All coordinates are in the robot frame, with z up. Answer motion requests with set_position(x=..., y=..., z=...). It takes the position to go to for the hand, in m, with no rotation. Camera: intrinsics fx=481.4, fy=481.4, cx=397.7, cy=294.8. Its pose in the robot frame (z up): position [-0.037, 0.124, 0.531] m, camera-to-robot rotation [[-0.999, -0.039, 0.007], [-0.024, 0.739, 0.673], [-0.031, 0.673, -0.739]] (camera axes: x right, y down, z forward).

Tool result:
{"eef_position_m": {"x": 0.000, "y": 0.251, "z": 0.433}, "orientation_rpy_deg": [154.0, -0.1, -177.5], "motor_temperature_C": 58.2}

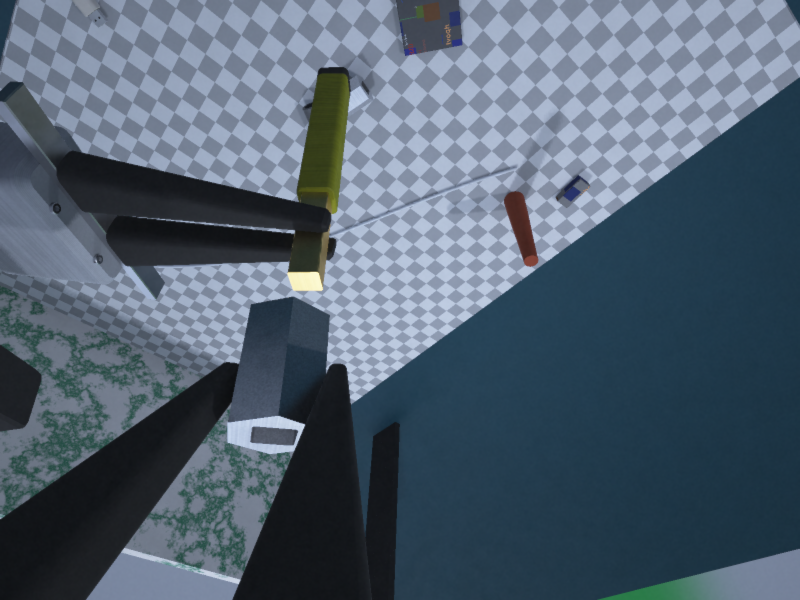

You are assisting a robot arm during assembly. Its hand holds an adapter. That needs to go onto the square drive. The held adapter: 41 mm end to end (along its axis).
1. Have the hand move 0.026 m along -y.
set_position(x=0.000, y=0.225, z=0.433)

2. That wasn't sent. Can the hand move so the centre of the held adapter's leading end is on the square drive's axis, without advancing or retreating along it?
set_position(x=0.000, y=0.268, z=0.429)
